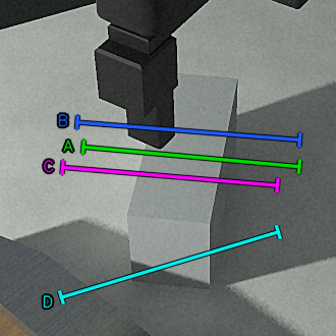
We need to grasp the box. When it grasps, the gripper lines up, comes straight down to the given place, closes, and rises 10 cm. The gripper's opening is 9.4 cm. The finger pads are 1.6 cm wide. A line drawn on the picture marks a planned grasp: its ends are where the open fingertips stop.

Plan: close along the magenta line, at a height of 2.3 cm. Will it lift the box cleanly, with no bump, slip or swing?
Yes
